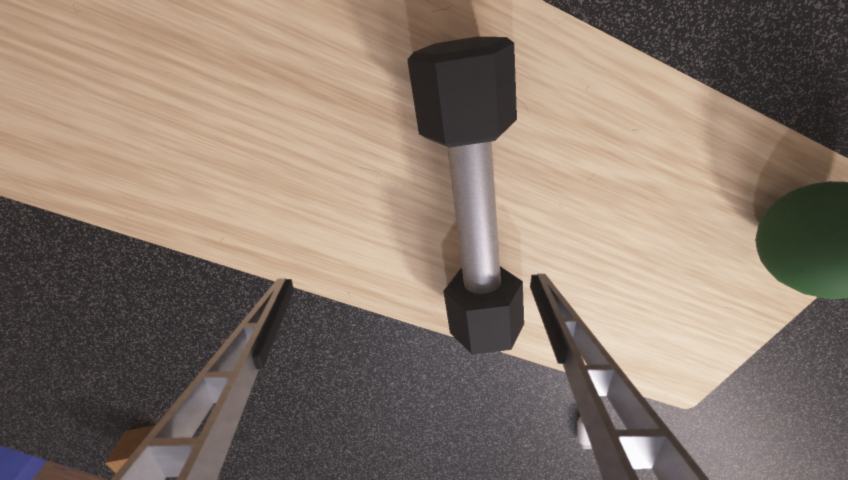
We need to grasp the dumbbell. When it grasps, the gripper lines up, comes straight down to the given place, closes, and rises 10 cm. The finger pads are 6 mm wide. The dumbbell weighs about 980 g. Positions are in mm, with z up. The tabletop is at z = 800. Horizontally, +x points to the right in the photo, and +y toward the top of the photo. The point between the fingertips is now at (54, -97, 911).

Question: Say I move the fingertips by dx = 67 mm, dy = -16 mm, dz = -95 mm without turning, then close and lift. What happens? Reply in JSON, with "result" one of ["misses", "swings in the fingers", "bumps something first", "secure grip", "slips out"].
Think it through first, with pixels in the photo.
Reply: Open fingertips: (447, 210) and (602, 208)
Their height above the table: 16 mm
Way in: clear.
The fingers overlap it by 19 mm from their tips.
Width at the pads: 24 mm
Once gripped, the pads press on it about 5° from head-on.
Weight: about 980 g
Center of mass: (475, 214), 1 mm horizontally from the middle of where it's gripped
The pads can hold that.
Answer: {"result": "secure grip"}

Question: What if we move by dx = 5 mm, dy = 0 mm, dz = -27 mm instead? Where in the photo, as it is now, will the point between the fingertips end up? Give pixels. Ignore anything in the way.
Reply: (423, 246)

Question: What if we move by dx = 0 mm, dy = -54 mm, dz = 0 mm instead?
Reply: (413, 376)

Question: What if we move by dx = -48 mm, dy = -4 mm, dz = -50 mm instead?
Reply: (317, 228)

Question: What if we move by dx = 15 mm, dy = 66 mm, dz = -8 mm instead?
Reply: (453, 109)
